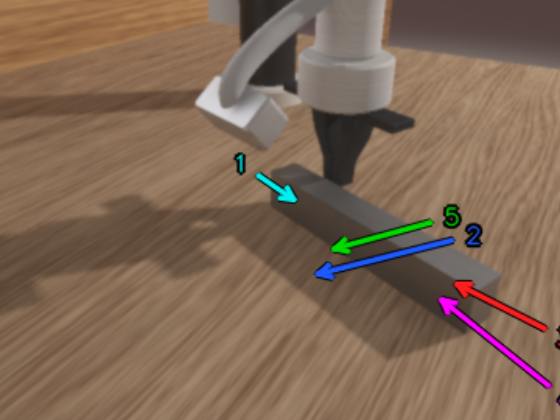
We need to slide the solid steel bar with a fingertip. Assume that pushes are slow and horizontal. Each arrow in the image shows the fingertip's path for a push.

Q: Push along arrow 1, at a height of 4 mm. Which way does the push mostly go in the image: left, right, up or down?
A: right

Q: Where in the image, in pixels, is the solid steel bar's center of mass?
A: (366, 234)

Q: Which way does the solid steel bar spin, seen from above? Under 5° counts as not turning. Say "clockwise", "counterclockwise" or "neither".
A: neither
